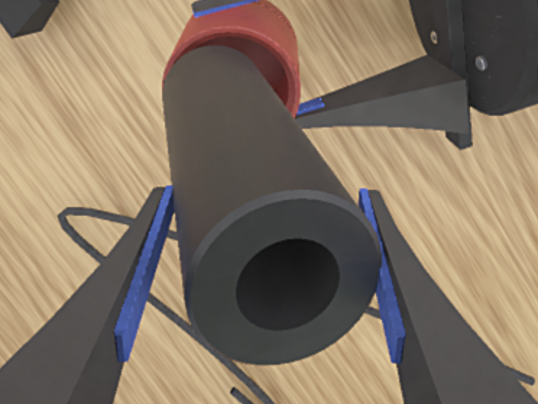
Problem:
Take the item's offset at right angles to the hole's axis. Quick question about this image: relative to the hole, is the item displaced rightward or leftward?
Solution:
It's displaced leftward.

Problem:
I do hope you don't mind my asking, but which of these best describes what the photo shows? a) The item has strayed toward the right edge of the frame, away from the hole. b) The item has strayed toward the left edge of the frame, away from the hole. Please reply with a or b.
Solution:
b

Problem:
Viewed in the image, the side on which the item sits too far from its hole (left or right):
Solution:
Left

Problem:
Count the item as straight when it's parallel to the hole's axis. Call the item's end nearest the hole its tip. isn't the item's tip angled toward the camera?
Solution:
no

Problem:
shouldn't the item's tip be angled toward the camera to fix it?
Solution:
yes

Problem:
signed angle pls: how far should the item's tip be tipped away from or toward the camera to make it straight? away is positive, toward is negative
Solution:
-10°

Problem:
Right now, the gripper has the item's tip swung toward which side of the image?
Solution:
Left

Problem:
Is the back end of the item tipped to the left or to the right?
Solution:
right

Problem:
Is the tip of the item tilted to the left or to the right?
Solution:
The tip is tilted to the left.
